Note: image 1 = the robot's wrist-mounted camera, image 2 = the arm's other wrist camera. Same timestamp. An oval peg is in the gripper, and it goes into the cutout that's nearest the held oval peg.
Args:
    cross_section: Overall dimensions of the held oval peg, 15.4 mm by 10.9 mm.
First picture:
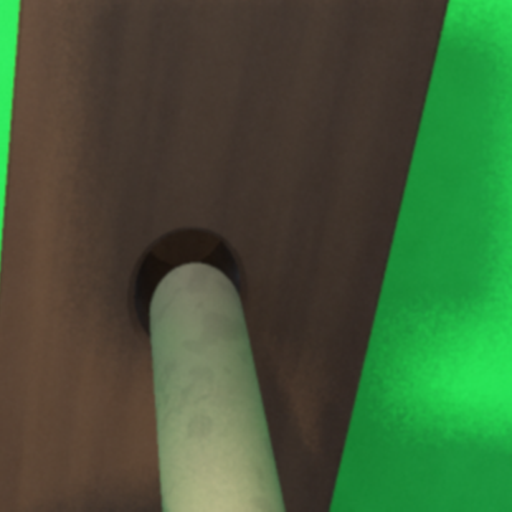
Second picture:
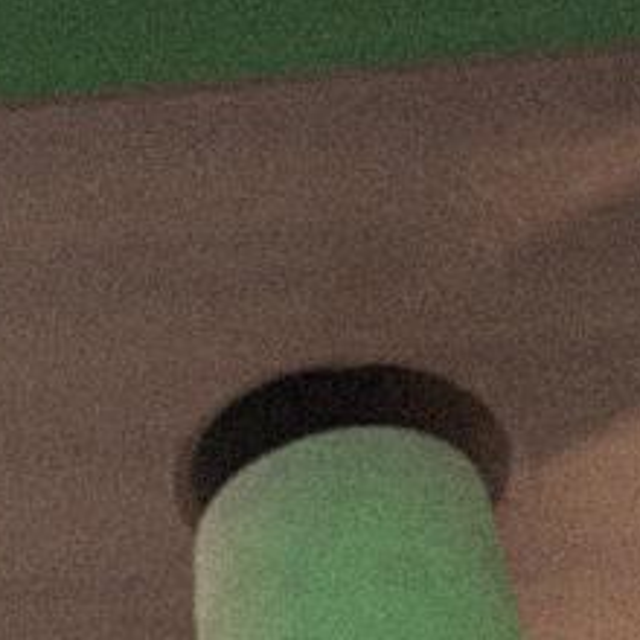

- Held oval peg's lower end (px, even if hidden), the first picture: (195, 314)
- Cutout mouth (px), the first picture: (187, 296)
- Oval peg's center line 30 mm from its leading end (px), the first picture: (222, 507)
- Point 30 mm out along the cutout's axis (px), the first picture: (192, 461)
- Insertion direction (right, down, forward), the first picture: [0.01, -0.36, 0.93]
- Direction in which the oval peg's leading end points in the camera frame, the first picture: [-0.05, -0.41, 0.91]
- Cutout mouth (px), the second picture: (351, 477)
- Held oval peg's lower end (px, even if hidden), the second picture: (339, 519)
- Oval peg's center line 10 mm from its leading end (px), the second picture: (355, 625)
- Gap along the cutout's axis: 5.1 mm
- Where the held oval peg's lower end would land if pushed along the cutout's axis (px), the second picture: (336, 465)
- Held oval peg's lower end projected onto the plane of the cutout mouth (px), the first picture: (194, 291)
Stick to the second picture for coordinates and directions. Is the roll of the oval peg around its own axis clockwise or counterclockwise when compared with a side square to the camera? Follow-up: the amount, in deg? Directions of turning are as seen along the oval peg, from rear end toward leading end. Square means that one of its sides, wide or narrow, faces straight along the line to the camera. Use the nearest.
Counterclockwise, 10 degrees
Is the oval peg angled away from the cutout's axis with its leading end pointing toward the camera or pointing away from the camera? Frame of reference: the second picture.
Away
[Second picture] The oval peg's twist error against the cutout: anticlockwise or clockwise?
The twist error is anticlockwise.
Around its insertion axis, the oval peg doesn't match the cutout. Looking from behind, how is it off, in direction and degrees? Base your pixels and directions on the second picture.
Counter-clockwise by 12°
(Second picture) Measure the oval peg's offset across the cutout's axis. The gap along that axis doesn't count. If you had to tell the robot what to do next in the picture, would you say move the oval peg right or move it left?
I'd say move it right.
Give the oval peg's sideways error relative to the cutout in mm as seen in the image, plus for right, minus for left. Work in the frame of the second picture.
-0.8 mm
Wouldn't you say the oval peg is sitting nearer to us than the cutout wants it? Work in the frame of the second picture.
Yes
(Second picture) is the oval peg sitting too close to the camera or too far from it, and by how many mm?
too close to the camera, 0.8 mm
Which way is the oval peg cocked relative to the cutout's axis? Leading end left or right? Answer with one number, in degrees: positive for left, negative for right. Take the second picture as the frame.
2
